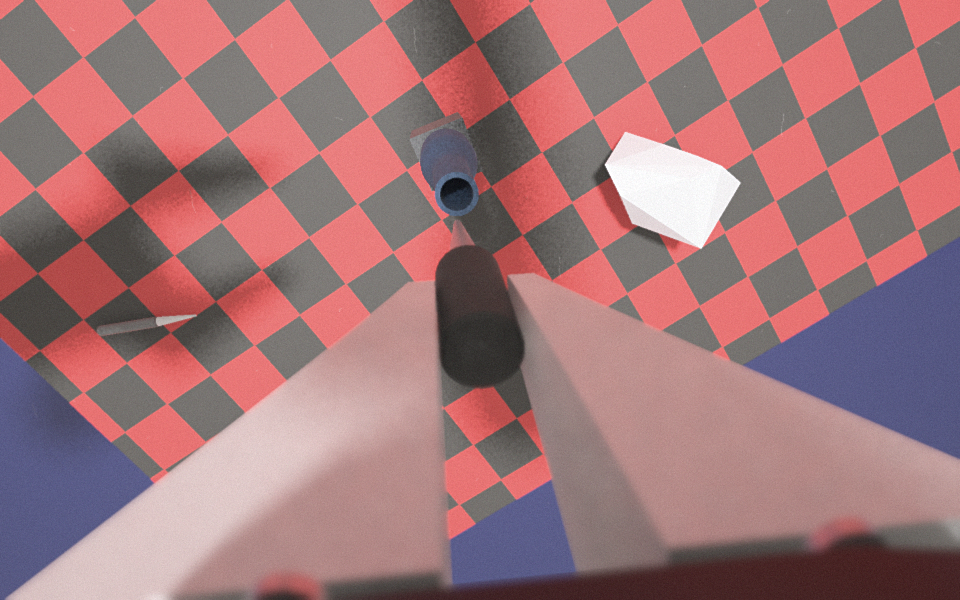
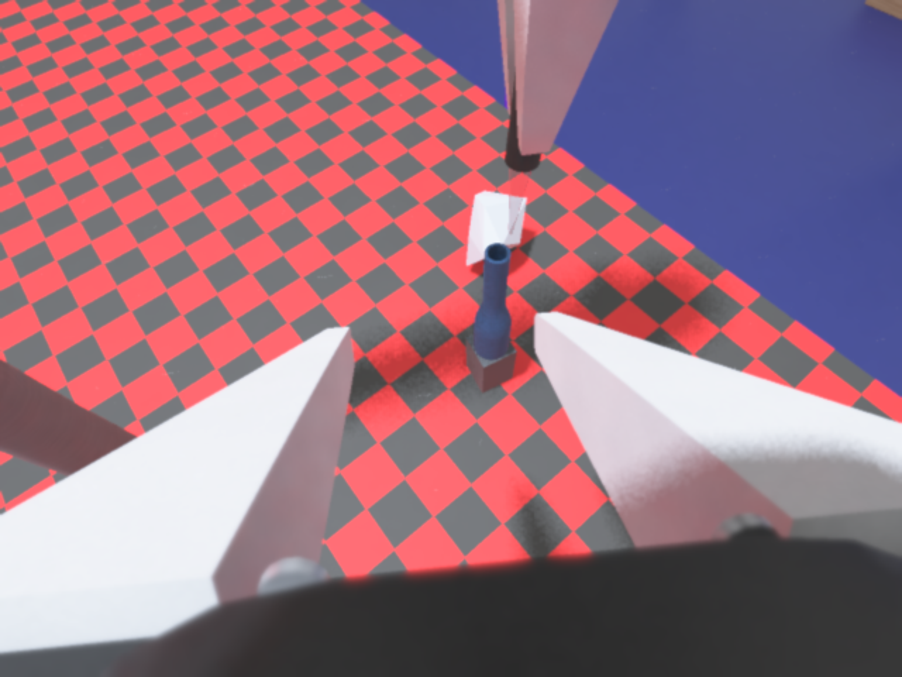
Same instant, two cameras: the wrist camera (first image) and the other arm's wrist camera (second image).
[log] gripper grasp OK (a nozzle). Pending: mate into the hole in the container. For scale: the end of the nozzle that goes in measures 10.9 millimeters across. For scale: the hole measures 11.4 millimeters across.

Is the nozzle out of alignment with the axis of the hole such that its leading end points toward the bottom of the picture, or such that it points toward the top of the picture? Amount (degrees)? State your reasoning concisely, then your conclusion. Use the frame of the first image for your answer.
Leading end at (457,222)
50 mm back along its center line: (468,277)
If it were straight, that would be at (467,268)
The difference has a component of 9.0 px toward the bottom of the picture
At about 3.92 px/mm, that's 9.0 / 3.92 = 2.3 mm
Its tail end leans asin(2.3 / 50) = 3° that way, so its leading end points toward the top of the picture
Answer: 3 degrees up

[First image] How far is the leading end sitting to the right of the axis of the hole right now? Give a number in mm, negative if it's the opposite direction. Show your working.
Leading end at (457,222), hole at (456,194)
Gap along the axis ≈ 17.1 mm
Pushed straight in, it lands at (455,211)
Its miss has a component of 1.9 px to the left
Scale that way ≈ 2.92 px/mm
Offset = 1.9 / 2.92 = 0.7 mm
Answer: -0.7

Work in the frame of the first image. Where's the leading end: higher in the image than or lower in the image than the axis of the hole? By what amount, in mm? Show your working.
Leading end at (457,222), hole at (456,194)
Gap along the axis ≈ 17.1 mm
Pushed straight in, it lands at (455,211)
Its miss has a component of 17.5 px toward the bottom of the picture
Scale that way ≈ 2.9 px/mm
Offset = 17.5 / 2.9 = 6.0 mm
Answer: 6.0 mm lower

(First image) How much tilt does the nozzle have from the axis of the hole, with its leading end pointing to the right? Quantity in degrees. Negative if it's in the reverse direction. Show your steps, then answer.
Leading end at (457,222)
50 mm back along its center line: (468,277)
If it were straight, that would be at (467,268)
The difference has a component of 0.9 px to the right
At about 4.1 px/mm, that's 0.9 / 4.1 = 0.2 mm
Its tail end leans asin(0.2 / 50) = 0° that way
Answer: 0
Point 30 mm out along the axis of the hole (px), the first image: (461,212)
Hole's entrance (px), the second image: (497,253)
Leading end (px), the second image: (510,232)
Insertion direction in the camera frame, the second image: [0.04, 0.48, 0.88]
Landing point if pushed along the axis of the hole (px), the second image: (508,252)
